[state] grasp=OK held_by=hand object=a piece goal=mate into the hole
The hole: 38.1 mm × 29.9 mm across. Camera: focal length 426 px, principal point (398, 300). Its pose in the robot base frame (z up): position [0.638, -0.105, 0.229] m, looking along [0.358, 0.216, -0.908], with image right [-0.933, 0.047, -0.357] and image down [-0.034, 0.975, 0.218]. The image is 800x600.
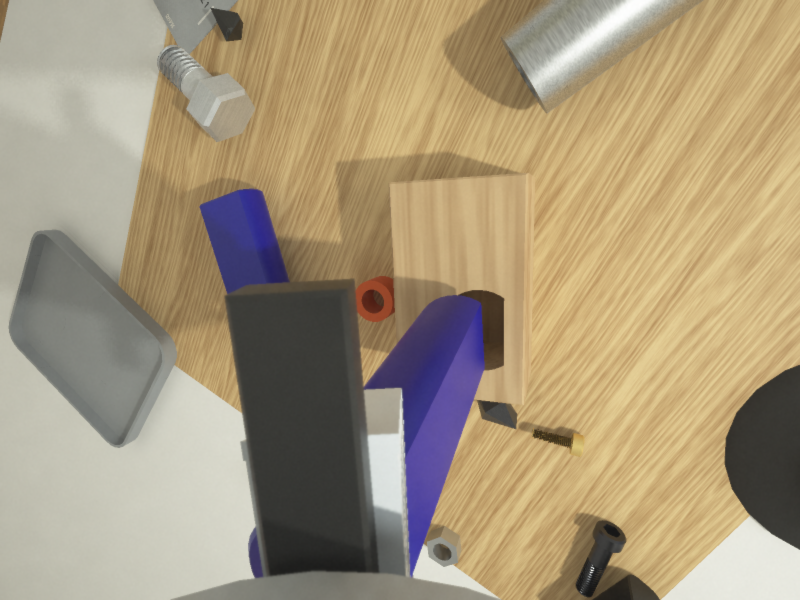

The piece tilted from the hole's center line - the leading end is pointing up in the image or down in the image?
up
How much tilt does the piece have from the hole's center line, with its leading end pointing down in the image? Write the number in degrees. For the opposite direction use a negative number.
-9
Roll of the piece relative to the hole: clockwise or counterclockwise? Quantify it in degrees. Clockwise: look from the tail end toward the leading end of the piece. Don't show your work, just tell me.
counterclockwise, 1°
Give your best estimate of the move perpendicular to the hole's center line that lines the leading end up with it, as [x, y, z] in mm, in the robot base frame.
[-7.4, 0.7, 0.0]
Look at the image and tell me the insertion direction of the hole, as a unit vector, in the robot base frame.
[0.00, 0.00, -1.00]
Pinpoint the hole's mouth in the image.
(479, 331)
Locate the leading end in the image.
(458, 334)
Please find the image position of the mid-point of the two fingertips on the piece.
(383, 473)
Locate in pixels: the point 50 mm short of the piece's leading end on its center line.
(425, 398)
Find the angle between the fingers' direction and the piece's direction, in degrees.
22°
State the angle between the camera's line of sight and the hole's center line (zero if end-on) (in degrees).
20°
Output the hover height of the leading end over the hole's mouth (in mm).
9.0 mm
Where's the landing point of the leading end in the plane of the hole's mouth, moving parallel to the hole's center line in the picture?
(463, 328)
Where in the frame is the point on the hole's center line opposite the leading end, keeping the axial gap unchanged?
(475, 336)
